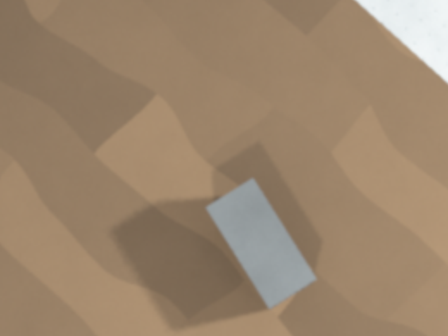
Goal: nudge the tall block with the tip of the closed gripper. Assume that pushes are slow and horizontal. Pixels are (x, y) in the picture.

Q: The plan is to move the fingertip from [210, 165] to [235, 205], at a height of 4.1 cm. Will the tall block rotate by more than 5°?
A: No.
